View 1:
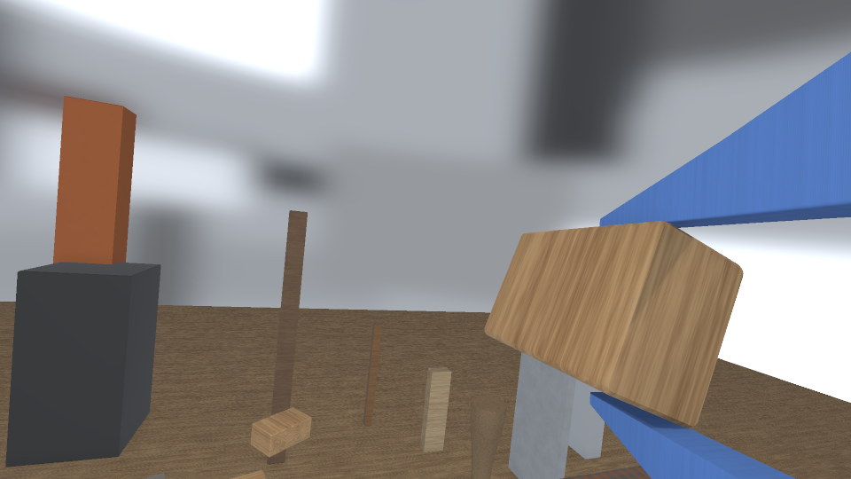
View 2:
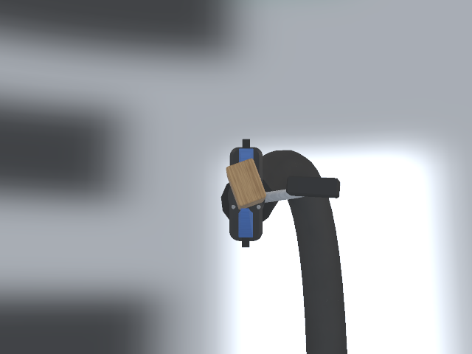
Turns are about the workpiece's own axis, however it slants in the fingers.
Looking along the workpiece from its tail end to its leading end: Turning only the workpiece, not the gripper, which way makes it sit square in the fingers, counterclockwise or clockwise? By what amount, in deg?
Counterclockwise, 20°
